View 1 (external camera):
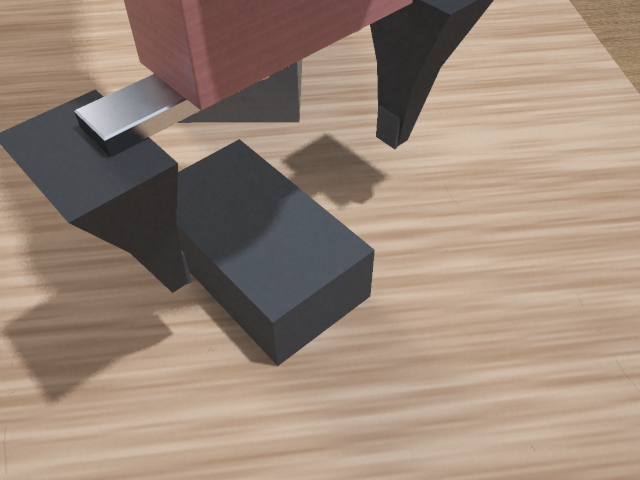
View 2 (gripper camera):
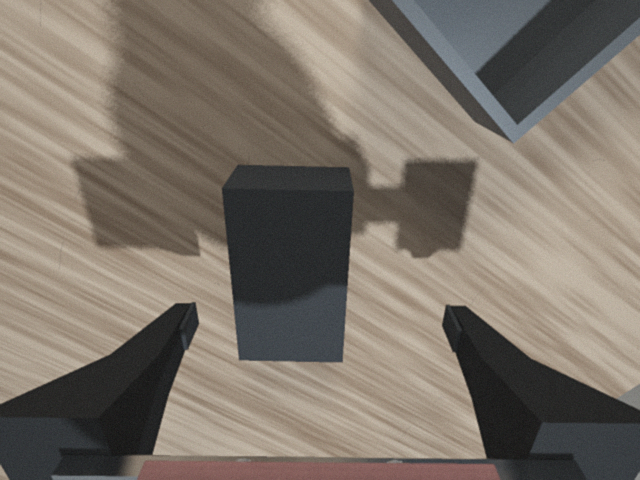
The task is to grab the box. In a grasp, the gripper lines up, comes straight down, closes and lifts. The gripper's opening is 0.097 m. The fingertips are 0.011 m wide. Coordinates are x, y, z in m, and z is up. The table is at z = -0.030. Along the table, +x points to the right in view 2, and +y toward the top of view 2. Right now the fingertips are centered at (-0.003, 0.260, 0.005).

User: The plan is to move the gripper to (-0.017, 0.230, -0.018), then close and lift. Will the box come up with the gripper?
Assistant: Yes.

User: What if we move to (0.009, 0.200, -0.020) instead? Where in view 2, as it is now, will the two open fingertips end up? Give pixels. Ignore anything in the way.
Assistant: (252, 373) and (436, 375)

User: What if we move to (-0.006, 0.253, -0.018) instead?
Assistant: (209, 293) and (421, 294)
